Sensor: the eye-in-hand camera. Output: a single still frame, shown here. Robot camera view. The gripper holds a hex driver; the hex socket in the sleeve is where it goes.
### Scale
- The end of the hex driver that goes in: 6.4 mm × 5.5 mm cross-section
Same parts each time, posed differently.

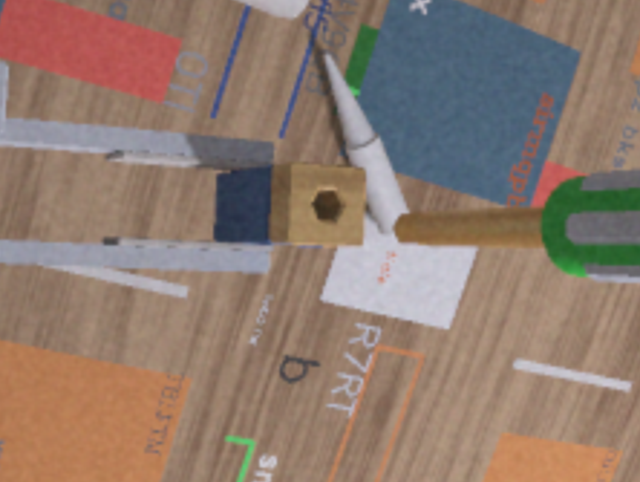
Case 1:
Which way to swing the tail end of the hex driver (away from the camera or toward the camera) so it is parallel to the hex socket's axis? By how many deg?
3° away

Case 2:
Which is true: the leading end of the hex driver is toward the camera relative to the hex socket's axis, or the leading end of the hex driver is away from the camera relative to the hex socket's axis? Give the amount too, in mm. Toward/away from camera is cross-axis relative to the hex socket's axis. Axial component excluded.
4.7 mm away
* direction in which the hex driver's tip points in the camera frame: [-0.37, 0.00, 0.93]

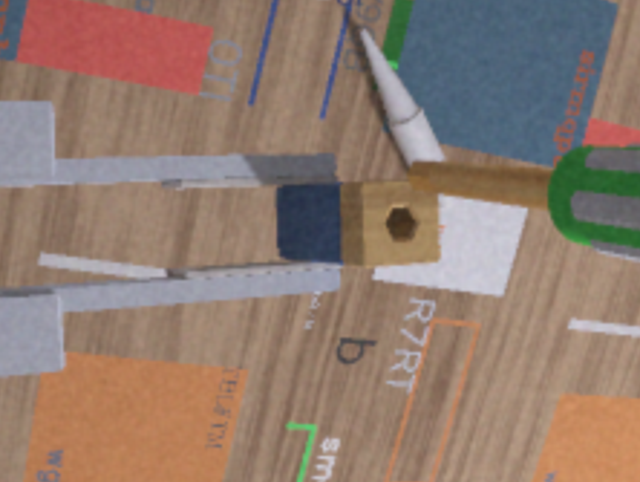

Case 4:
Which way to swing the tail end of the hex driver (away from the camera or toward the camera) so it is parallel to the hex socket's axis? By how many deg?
4° away

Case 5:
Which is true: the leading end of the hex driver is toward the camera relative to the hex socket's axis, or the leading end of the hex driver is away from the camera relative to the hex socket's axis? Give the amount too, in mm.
0.5 mm toward
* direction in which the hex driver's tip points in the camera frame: [-0.34, -0.11, 0.93]

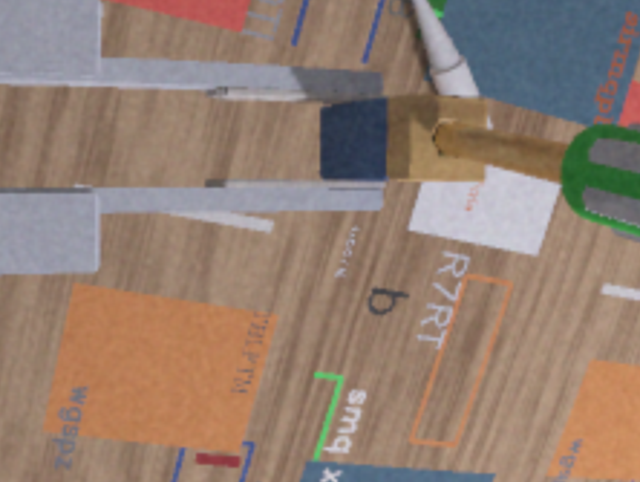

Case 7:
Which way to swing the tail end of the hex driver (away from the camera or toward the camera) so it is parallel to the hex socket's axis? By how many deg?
6° away

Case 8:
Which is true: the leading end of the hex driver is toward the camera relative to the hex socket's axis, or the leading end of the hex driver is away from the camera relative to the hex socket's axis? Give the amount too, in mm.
1.4 mm toward
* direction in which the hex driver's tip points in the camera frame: [-0.28, -0.18, 0.94]

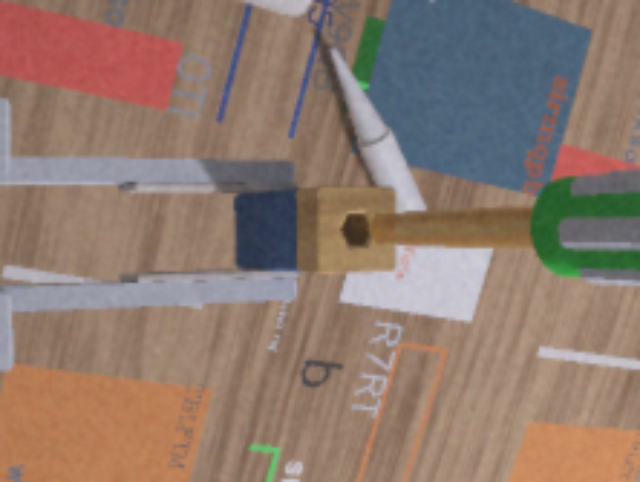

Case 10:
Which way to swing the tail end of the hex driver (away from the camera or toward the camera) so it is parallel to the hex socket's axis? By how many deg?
0°

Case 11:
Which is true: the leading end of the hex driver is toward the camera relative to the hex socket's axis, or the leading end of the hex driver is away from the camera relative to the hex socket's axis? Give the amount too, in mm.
0.0 mm
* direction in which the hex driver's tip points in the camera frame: [-0.43, 0.00, 0.90]

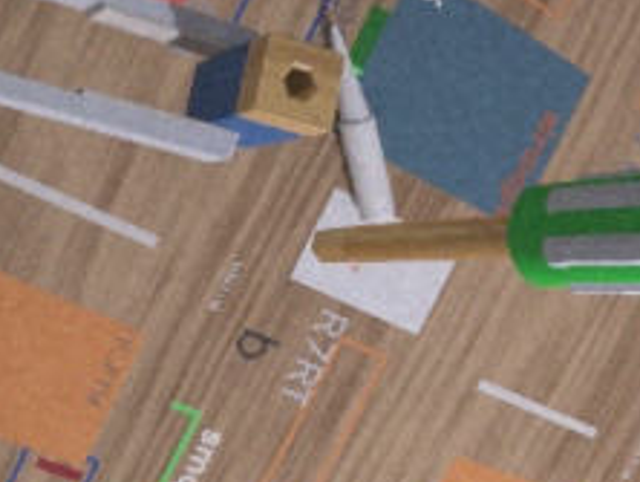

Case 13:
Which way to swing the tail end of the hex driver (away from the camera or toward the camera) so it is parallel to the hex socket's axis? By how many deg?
8° toward

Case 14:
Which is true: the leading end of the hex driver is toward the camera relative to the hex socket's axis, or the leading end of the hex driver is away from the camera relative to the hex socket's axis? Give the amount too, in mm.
9.7 mm toward
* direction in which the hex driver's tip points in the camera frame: [-0.55, 0.03, 0.84]

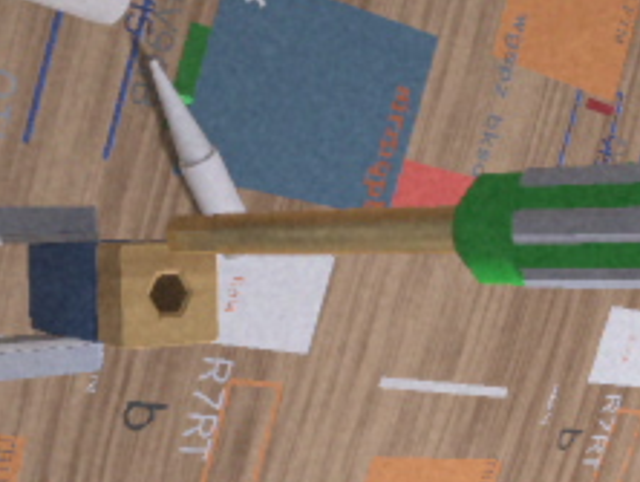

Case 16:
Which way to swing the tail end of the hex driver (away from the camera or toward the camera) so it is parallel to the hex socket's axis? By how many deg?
20° toward

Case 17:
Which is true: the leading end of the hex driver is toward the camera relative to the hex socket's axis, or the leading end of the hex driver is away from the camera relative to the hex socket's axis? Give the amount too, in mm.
0.0 mm
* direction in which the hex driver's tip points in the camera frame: [-0.81, 0.01, 0.59]

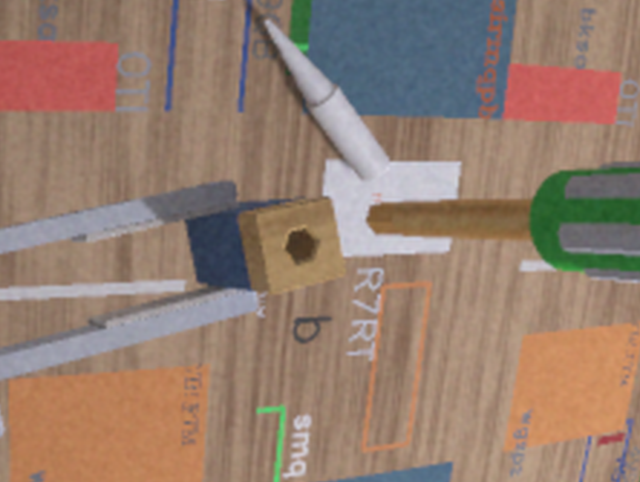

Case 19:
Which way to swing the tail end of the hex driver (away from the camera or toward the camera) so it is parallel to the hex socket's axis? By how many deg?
0°

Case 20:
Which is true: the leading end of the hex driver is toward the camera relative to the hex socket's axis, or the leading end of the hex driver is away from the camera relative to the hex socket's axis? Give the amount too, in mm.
5.6 mm away
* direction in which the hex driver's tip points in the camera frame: [-0.43, -0.02, 0.90]

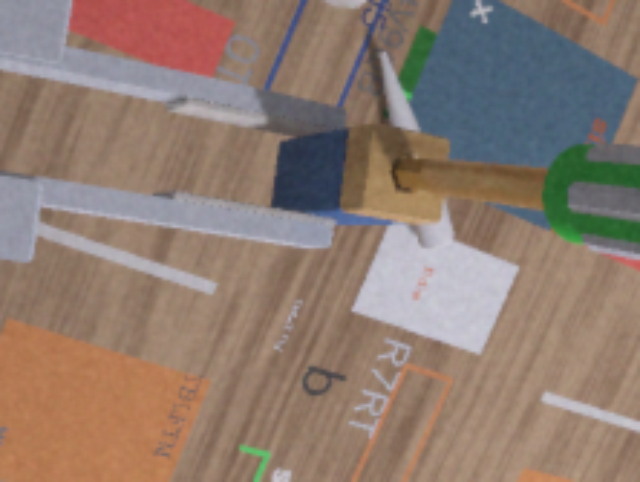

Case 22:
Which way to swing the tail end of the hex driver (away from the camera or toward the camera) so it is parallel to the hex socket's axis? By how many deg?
4° away

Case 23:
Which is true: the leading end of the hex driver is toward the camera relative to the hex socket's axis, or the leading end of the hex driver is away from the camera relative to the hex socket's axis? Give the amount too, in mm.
0.1 mm away
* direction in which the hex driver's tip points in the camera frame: [-0.37, -0.11, 0.92]
